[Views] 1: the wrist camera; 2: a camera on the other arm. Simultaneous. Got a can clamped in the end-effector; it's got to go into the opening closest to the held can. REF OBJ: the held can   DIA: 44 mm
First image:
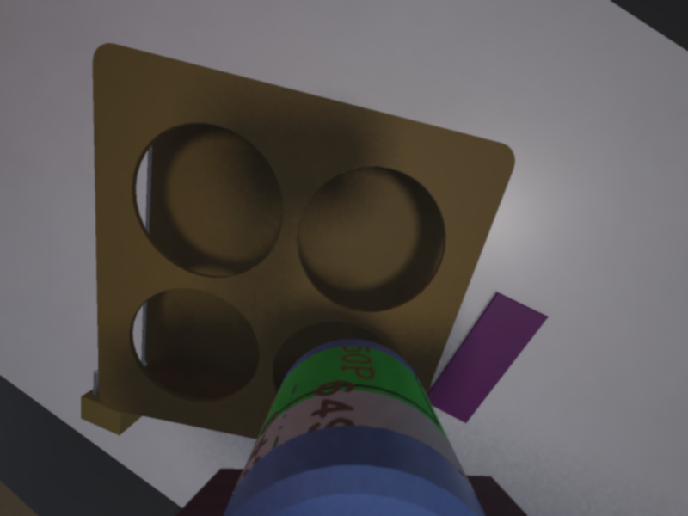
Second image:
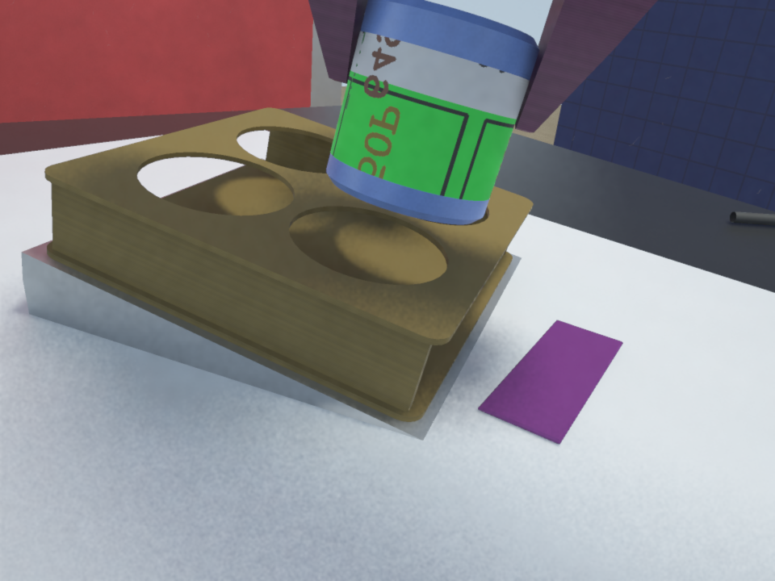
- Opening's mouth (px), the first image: (334, 379)
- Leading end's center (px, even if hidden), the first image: (351, 406)
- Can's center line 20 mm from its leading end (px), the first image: (352, 461)
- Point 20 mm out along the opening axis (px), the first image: (330, 427)
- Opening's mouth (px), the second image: (370, 241)
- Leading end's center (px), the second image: (403, 198)
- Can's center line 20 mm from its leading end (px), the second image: (424, 125)
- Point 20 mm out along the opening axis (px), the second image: (386, 175)
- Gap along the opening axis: 14 mm
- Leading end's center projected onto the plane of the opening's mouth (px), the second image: (390, 244)
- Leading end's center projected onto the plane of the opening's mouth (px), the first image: (351, 374)
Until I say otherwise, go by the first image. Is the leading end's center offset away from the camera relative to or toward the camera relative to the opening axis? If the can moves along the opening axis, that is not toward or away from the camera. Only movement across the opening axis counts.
Toward
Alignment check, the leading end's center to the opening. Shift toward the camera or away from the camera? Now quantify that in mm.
2 mm away
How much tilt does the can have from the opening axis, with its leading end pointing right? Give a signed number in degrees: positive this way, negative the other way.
0
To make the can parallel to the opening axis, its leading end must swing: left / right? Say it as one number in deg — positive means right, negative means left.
0
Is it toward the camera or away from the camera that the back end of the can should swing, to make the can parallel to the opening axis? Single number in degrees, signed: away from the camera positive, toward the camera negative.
10
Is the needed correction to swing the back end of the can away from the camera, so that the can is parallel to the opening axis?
Yes
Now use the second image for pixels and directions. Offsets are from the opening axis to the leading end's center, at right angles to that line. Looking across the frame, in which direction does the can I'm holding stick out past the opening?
To the right.
